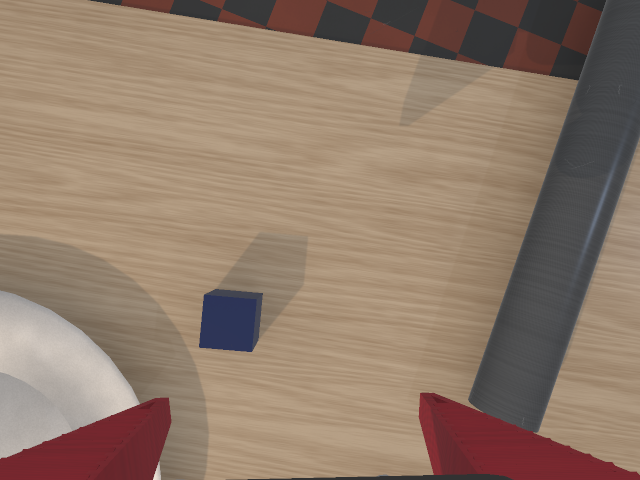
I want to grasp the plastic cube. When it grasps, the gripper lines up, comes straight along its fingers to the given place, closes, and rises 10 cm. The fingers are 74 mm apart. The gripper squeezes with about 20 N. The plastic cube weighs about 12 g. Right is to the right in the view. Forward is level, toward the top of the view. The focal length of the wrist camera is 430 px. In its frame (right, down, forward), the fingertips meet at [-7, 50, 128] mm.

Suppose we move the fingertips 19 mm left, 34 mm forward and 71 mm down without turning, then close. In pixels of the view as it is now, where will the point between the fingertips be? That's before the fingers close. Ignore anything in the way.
[260, 274]

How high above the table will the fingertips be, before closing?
17 mm

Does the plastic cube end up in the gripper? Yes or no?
No

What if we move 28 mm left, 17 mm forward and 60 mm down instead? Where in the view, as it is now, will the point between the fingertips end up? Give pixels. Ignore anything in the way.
[235, 316]

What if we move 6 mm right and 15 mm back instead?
[316, 458]

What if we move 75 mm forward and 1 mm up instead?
[295, 153]

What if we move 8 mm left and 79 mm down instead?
[285, 344]

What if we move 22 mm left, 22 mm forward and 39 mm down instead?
[243, 313]

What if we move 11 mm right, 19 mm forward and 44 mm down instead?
[327, 317]

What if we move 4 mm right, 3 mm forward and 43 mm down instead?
[309, 358]
